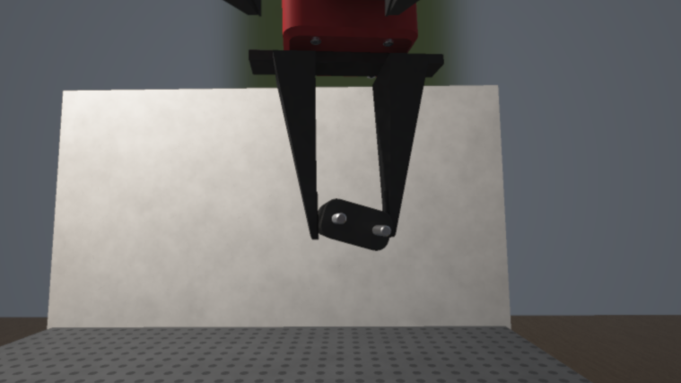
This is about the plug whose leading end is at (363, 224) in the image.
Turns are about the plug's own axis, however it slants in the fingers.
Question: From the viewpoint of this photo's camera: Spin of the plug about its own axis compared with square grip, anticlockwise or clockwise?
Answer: Clockwise
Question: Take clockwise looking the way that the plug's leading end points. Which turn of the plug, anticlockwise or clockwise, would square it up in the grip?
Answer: Clockwise
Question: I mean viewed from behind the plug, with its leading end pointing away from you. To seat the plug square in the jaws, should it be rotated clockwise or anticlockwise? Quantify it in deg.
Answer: Clockwise, 17.0 degrees
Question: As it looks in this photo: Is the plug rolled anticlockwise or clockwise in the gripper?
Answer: Clockwise
